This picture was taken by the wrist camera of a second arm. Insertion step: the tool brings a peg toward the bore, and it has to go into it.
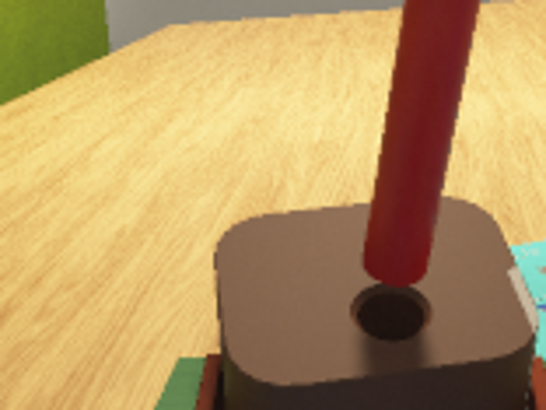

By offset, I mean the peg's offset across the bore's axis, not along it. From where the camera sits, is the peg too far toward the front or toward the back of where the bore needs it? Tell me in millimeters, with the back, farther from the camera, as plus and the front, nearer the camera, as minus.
+3 mm

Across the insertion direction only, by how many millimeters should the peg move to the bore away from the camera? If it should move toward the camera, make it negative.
-3 mm

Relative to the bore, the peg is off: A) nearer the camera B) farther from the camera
B

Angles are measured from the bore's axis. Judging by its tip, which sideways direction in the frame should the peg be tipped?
Right

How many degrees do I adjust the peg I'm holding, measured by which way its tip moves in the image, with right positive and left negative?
6°

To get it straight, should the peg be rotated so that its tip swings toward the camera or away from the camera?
Away from the camera
